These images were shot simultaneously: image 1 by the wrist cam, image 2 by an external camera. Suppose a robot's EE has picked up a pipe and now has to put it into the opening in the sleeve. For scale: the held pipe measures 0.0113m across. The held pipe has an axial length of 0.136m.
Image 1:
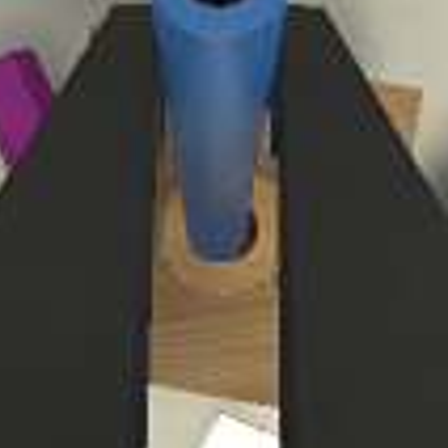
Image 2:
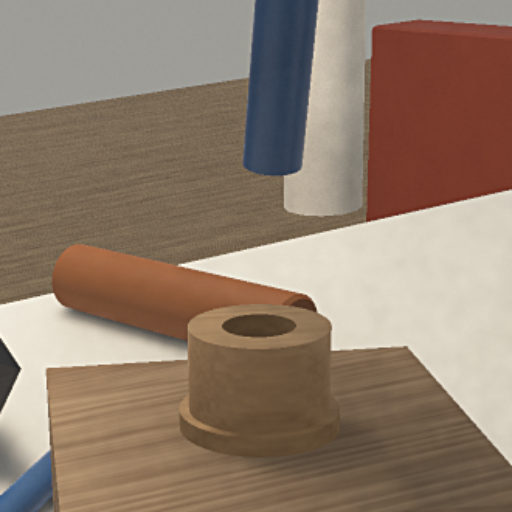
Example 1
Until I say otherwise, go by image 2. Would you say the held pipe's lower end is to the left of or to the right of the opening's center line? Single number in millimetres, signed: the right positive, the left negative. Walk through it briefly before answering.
Tip at (272, 164), opening at (258, 325)
Gap along the axis ≈ 32.3 mm
Pushed straight in, it lands at (271, 324)
Its miss has a component of 12.5 px to the right
Scale that way ≈ 5.09 px/mm
Offset = 12.5 / 5.09 = 2.5 mm
Answer: +2.5

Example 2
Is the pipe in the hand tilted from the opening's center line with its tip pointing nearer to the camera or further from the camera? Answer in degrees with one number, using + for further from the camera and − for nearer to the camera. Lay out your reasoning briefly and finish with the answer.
If it were straight, the pipe would be seen about 78° from end-on
It's seen about 68° from end-on
Its back end leans 78 - 68 = 10° nearer to the camera, so its tip points further from the camera
Answer: +10

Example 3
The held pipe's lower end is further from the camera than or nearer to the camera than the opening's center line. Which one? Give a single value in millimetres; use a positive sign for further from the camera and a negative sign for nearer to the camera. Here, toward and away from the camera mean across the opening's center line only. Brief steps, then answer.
Tip at (272, 164), opening at (258, 325)
Gap along the axis ≈ 32.3 mm
Pushed straight in, it lands at (271, 324)
Its miss has a component of 1.3 px further from the camera
Scale that way ≈ 1.57 px/mm
Offset = 1.3 / 1.57 = 0.8 mm
Answer: +0.8

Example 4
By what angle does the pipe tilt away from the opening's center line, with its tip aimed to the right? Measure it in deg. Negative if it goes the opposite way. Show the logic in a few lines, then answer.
Tip at (272, 164)
20 mm back along its center line: (281, 62)
If it were straight, that would be at (272, 58)
The difference has a component of 8.3 px to the right
At about 5.49 px/mm, that's 8.3 / 5.49 = 1.5 mm
Its back end leans asin(1.5 / 20) = 4° that way, so its tip points to the left
Answer: -4
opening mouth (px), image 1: (226, 229)
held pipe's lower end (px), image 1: (215, 234)
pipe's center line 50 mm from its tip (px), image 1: (216, 185)
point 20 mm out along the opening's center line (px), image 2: (259, 228)
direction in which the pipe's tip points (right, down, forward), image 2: [0.02, 0.86, 0.51]
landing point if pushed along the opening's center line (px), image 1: (214, 228)
